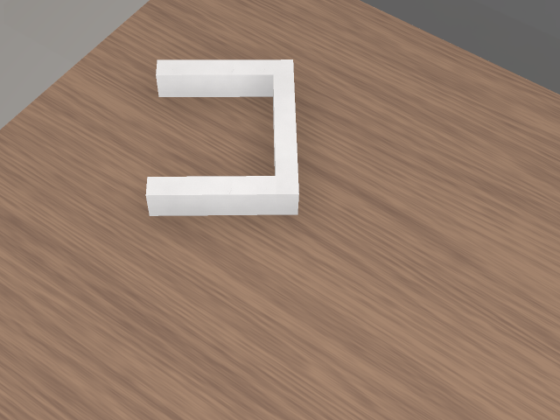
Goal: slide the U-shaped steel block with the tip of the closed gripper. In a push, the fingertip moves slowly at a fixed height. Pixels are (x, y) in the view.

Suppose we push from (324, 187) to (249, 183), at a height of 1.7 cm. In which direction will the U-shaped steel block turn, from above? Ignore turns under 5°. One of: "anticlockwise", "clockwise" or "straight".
clockwise
